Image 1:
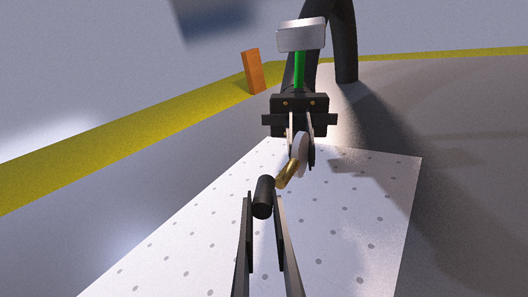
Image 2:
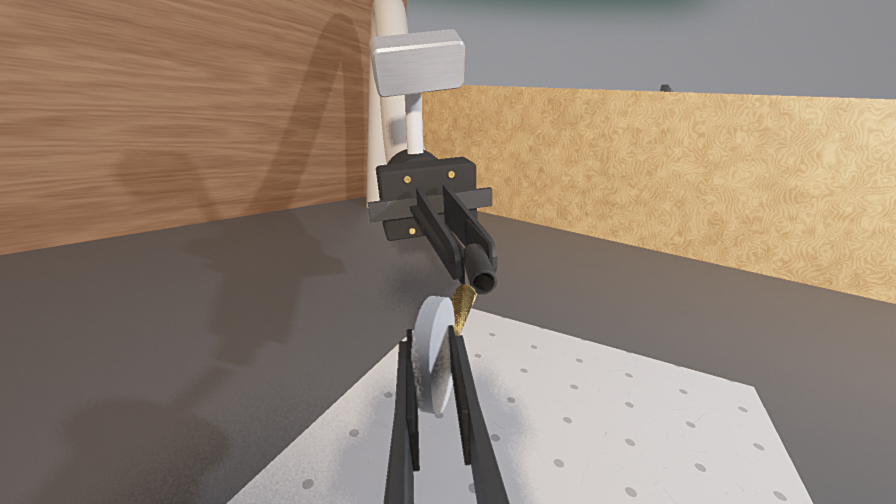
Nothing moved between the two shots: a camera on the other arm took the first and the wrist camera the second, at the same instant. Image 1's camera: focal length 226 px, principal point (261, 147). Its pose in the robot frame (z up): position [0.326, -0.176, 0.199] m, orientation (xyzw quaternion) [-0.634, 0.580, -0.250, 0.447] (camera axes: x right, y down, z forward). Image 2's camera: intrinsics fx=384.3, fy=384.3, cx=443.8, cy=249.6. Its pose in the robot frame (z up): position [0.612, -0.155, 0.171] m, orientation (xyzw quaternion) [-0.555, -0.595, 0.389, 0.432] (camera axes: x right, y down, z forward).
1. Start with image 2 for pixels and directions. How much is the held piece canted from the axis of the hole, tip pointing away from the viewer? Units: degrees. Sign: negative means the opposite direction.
8
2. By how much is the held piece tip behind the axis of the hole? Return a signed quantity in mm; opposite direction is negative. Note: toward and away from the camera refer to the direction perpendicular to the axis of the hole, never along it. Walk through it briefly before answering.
Image 2: tip at (466, 293), hole at (483, 282)
Image 1: tip at (278, 184), hole at (266, 181)
Let g be the gap along the axis, d the offset away from image 2's camera, and s the offset to the right in image 2
s ≈ -9.2 mm
In image 2 it looks 1.8 mm out along the axis: 0.52 g + 0.86 d + 0.04 s = 1.8
In image 1 it looks -0.1 mm out along the axis: 0.57 g - 0.82 d + 0.04 s = -0.1
Solving: g = 2.2 mm, d = 1.2 mm
Answer: 1.2
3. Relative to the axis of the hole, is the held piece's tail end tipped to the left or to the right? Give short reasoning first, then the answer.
Tip at (466, 293)
50 mm back along its center line: (432, 361)
If it were straight, that would be at (486, 368)
The difference has a component of 49.5 px to the left
At about 2.9 px/mm, that's 49.5 / 2.9 = 17.1 mm
Its tail end leans asin(17.1 / 50) = 20° that way, so its tip points to the right
Answer: left
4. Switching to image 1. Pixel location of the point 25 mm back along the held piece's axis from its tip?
(291, 166)
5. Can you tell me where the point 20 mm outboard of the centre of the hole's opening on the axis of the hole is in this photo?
(269, 167)
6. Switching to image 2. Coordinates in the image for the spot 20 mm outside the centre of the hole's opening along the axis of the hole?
(492, 306)
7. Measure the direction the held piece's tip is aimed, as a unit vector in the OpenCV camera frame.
[0.28, -0.37, 0.88]
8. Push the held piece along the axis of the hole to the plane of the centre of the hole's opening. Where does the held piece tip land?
(465, 290)
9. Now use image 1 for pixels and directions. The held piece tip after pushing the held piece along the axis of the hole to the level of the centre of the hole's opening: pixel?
(278, 185)
